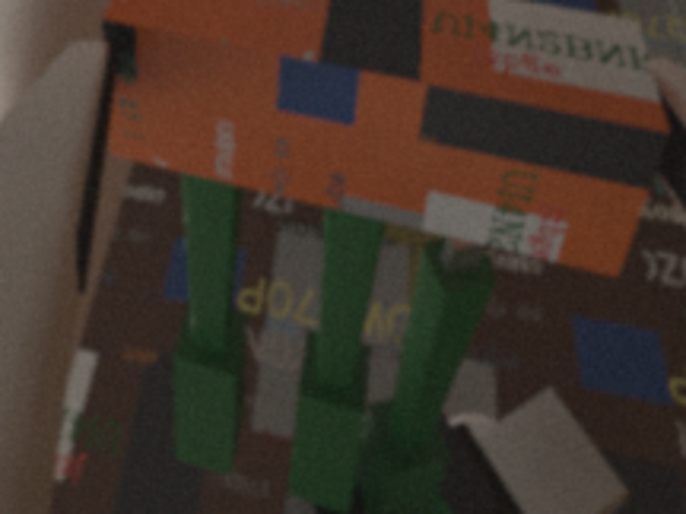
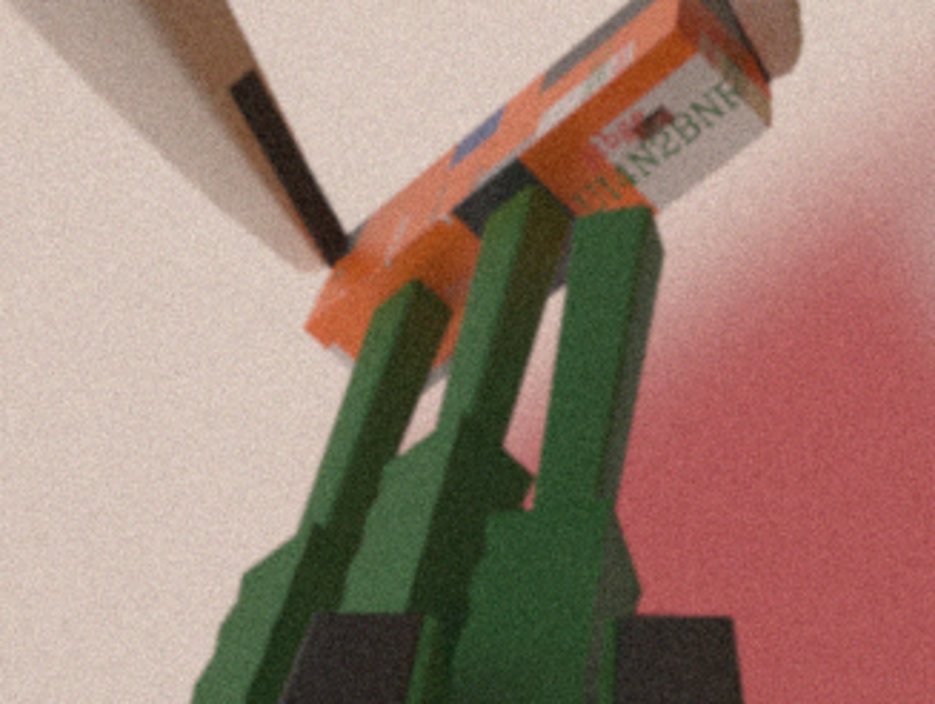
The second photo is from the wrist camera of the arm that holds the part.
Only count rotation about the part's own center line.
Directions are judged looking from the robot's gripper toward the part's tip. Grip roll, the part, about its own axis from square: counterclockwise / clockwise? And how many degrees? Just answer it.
counterclockwise, 12°
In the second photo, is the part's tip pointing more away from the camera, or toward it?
away
